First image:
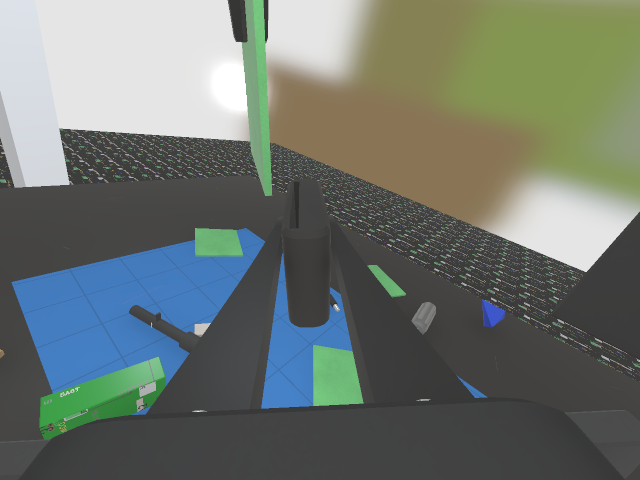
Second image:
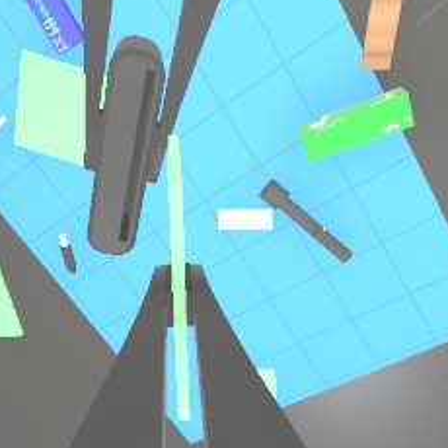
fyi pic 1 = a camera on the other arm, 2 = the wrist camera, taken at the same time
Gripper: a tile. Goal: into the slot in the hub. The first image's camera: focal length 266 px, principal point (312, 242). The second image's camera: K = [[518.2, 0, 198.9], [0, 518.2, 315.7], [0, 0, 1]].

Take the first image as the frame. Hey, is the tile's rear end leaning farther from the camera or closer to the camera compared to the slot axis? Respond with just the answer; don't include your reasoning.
closer
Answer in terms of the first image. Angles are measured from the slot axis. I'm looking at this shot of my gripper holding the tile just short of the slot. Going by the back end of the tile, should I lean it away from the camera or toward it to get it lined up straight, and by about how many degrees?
Away from the camera, 7°
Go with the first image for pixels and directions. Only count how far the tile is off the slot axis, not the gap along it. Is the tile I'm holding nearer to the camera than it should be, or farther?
It's farther than it should be.
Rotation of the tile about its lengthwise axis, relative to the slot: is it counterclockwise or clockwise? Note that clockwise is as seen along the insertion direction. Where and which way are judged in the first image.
counterclockwise
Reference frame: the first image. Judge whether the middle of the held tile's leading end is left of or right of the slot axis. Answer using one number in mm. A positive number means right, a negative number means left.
-17.9
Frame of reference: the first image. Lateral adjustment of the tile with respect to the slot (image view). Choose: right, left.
Right
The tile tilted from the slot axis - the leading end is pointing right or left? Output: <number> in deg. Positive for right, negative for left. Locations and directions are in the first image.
-3
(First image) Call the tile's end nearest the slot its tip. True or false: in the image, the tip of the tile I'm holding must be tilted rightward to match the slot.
True
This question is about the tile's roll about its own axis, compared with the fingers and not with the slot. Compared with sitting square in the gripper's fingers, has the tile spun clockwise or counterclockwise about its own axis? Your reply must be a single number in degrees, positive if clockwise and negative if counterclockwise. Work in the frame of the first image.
0
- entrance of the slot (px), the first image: (295, 199)
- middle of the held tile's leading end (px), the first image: (259, 169)
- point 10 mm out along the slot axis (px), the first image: (294, 181)
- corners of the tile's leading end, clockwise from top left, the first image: (251, 151), (256, 151), (272, 195), (265, 196)
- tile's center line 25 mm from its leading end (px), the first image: (256, 122)
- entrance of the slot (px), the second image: (136, 163)
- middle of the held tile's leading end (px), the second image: (176, 224)
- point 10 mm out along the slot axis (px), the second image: (135, 171)
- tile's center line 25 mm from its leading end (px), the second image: (177, 243)
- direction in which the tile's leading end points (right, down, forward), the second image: [-0.05, -0.44, 0.90]
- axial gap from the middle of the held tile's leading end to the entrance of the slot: 12.3 mm
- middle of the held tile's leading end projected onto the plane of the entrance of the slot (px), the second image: (175, 213)
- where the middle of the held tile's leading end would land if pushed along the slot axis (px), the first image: (262, 190)
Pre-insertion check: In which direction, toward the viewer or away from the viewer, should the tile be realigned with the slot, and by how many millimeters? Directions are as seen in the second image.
Toward the viewer, 21.7 mm
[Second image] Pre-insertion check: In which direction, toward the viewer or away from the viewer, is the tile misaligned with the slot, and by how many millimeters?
Away from the viewer, 21.7 mm
